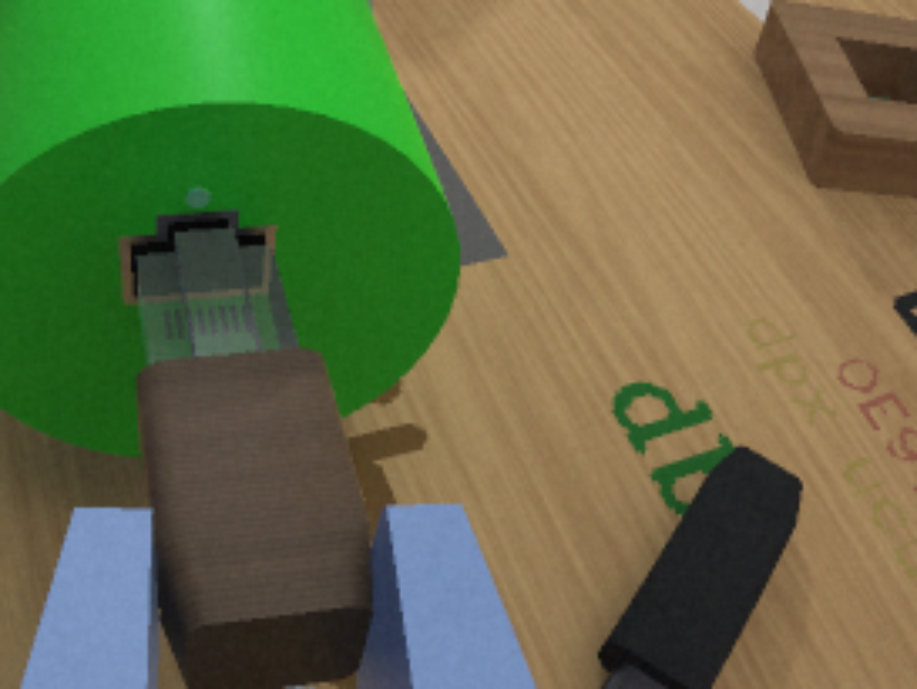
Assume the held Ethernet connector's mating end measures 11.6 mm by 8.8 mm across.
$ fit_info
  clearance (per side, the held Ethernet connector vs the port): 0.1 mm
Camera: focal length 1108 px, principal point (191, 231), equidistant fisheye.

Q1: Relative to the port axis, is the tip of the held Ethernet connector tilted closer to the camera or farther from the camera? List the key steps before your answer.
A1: If it were straight, the held Ethernet connector would be seen about 47° from end-on
It's seen about 43° from end-on
Its back end leans 47 - 43 = 4° closer to the camera, so its tip points farther from the camera
Answer: Farther
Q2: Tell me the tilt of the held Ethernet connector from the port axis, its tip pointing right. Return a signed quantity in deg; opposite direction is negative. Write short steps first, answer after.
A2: Tip at (204, 276)
30 mm back along its center line: (260, 565)
If it were straight, that would be at (248, 584)
The difference has a component of 13.5 px right
At about 14.39 px/mm, that's 13.5 / 14.39 = 0.9 mm
Its back end leans asin(0.9 / 30) = 2° that way, so its tip points left
Answer: -2
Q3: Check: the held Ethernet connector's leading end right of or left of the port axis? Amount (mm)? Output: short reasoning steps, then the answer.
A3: Tip at (204, 276), port at (198, 266)
Gap along the axis ≈ 2.1 mm
Pushed straight in, it lands at (201, 259)
Its miss has a component of 4.3 px right
Scale that way ≈ 11.27 px/mm
Offset = 4.3 / 11.27 = 0.4 mm
Answer: Right, 0.4 mm
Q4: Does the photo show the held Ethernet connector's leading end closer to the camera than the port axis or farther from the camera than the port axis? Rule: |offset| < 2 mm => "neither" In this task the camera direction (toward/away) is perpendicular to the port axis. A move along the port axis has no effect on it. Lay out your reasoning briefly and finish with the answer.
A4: Tip at (204, 276), port at (198, 266)
Gap along the axis ≈ 2.1 mm
Pushed straight in, it lands at (201, 259)
Its miss has a component of 5.7 px closer to the camera
Scale that way ≈ 7.8 px/mm
Offset = 5.7 / 7.8 = 0.7 mm
Answer: neither
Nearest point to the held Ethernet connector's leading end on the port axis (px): (200, 282)
